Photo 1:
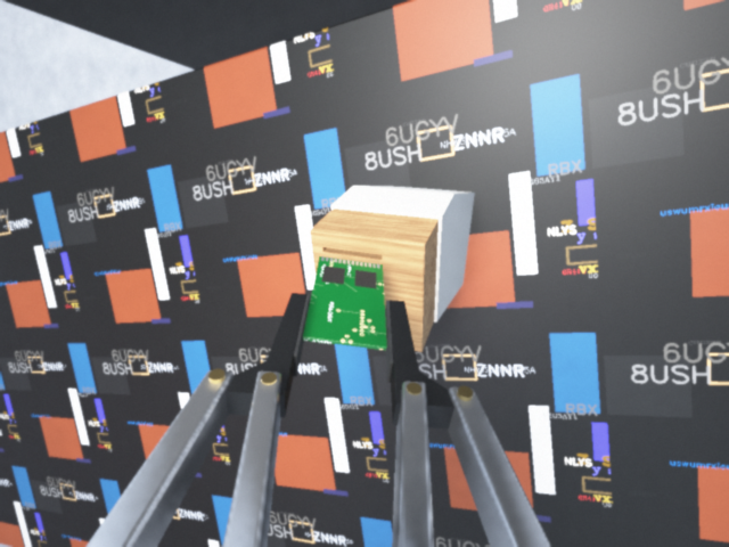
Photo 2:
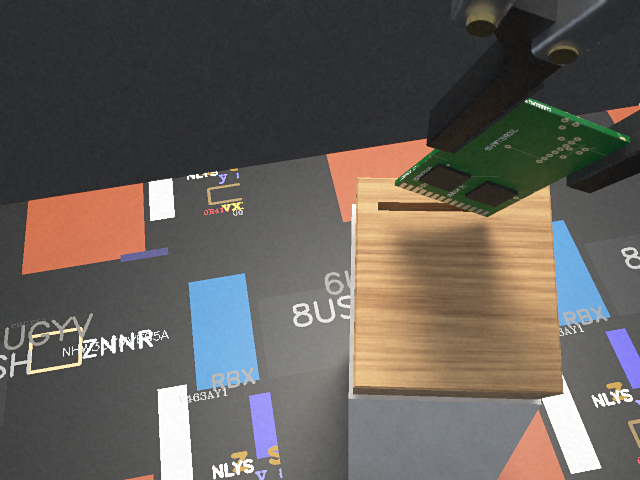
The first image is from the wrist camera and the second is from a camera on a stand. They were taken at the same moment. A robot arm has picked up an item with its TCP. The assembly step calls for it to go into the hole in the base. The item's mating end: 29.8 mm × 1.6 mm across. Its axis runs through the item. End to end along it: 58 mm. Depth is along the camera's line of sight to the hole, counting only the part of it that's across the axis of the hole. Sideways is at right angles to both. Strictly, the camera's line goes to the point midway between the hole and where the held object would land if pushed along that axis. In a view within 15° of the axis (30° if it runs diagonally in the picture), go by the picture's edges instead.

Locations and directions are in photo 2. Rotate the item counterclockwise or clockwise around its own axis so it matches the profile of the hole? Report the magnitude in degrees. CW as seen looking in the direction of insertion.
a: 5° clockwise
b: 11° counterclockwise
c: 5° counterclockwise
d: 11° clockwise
b

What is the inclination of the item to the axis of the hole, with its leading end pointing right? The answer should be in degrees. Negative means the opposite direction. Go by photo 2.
-19

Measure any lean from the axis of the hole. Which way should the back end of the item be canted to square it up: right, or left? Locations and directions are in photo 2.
It should be canted left.

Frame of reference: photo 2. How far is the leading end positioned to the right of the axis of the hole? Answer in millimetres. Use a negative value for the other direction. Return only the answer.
2.4

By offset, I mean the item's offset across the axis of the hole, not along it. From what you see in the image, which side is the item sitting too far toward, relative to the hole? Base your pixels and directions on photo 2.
The right

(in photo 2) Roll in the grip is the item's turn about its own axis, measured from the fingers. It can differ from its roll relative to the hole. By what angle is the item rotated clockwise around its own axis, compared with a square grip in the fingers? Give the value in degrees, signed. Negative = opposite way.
4

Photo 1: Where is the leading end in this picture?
[350, 261]

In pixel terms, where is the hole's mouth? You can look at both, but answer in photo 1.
[351, 253]

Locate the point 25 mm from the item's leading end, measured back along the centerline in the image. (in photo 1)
[348, 291]

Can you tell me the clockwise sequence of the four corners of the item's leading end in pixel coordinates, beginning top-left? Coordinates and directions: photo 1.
[319, 255], [382, 264], [382, 267], [319, 258]

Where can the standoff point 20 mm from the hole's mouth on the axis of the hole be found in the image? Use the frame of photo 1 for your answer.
[335, 273]

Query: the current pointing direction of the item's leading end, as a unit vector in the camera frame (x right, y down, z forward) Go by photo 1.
[0.02, -0.52, 0.85]

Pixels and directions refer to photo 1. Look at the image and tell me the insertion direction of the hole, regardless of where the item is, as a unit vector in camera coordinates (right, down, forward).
[0.36, -0.49, 0.79]

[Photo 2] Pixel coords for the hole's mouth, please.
[430, 206]

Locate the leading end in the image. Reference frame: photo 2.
[441, 199]

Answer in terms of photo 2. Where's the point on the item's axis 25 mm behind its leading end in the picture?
[487, 170]

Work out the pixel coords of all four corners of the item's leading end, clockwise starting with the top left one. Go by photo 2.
[395, 180], [487, 212], [486, 217], [393, 185]

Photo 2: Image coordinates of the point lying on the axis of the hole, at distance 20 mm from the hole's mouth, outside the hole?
[438, 183]

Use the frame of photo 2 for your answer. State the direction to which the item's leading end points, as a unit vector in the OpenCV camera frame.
[-0.29, 0.25, 0.92]

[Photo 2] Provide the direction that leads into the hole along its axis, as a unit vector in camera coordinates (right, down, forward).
[0.05, 0.28, 0.96]

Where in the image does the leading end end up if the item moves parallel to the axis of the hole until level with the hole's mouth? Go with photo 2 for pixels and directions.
[438, 207]

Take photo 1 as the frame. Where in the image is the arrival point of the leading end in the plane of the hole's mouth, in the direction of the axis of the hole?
[356, 254]

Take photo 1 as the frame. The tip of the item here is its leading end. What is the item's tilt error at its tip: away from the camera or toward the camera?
The tip is off by 12° away from the camera.
